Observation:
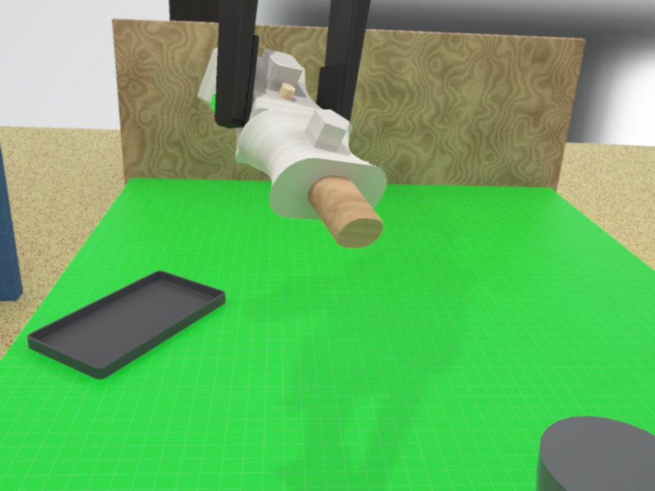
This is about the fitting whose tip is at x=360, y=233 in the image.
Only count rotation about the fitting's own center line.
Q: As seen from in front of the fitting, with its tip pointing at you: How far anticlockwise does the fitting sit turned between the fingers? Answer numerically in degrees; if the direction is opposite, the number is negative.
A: 3

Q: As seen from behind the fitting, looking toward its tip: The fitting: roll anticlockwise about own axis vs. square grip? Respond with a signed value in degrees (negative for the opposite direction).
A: -3

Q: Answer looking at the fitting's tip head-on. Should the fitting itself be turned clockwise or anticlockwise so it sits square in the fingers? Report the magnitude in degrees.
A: clockwise, 3°
